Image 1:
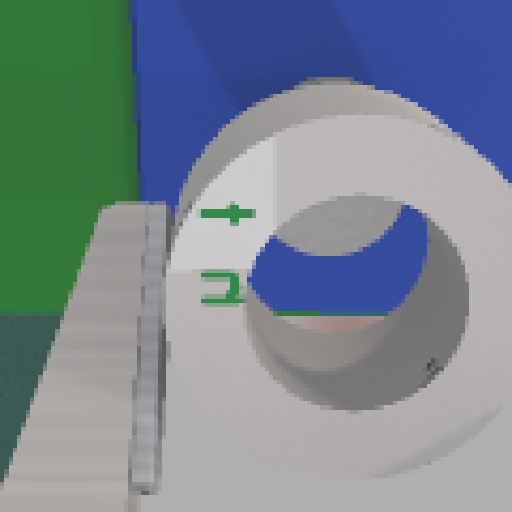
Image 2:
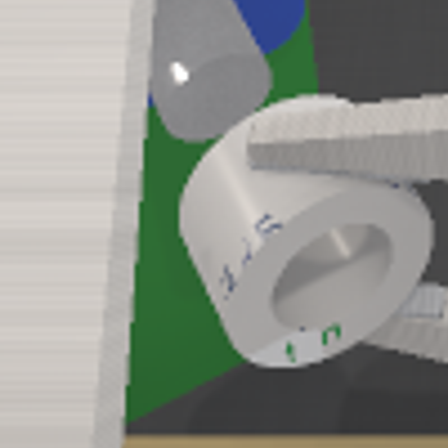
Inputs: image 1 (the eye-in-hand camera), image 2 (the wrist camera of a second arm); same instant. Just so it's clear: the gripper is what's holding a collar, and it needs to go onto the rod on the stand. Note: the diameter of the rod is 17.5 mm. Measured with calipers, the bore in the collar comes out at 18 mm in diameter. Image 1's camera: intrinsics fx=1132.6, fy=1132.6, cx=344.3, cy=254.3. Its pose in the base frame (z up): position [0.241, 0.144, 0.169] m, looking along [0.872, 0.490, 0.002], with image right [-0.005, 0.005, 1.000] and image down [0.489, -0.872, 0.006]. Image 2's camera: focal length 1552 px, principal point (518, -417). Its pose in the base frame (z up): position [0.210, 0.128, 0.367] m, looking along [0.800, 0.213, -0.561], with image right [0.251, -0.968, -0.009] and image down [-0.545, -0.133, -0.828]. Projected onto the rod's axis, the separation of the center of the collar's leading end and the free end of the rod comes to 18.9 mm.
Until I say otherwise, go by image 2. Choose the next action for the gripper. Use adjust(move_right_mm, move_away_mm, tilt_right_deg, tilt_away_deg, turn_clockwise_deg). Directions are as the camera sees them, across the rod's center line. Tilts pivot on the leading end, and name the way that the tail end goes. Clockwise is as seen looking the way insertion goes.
adjust(-2.3, 0.4, -1, 6, 0)
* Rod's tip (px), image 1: (328, 180)
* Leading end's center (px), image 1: (334, 243)
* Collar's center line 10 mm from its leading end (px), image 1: (345, 273)
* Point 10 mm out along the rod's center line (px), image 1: (327, 200)
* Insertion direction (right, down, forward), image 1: [0.00, -0.27, 0.96]
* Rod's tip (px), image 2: (218, 97)
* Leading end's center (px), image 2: (279, 181)
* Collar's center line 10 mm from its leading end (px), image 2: (306, 230)
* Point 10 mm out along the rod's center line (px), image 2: (242, 145)
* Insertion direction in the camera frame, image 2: [-0.50, -0.48, 0.72]
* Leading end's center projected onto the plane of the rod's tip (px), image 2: (231, 88)
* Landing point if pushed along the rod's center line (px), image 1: (336, 199)
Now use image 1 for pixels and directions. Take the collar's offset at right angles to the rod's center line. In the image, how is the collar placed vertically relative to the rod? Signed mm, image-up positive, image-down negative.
-2.2 mm
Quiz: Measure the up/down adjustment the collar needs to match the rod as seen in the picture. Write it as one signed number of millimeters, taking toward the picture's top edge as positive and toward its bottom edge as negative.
+2.2 mm
